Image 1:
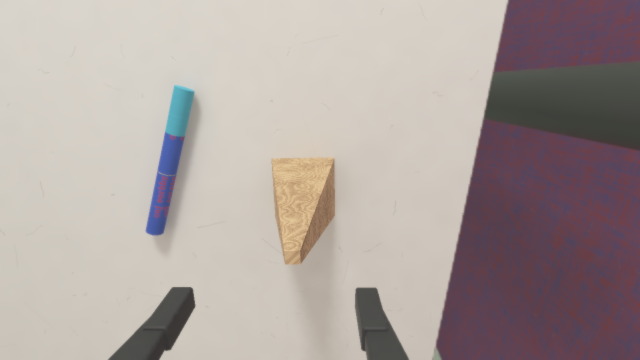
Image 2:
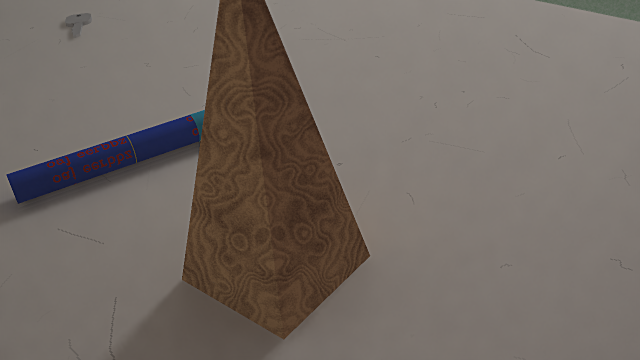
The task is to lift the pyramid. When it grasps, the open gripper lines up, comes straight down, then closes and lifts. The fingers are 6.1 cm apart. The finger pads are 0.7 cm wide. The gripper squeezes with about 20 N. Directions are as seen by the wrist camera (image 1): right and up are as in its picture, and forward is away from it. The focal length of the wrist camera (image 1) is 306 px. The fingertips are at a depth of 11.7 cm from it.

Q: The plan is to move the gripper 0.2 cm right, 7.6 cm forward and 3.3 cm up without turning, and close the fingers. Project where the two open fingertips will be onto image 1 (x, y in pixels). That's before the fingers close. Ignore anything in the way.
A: [247, 197] and [344, 197]

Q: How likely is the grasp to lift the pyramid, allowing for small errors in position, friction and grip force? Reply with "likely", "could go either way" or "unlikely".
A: unlikely

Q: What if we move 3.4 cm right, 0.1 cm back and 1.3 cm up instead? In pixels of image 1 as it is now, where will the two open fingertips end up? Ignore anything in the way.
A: [282, 264] and [443, 264]

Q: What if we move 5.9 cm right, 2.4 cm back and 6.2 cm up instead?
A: [358, 120] and [561, 121]
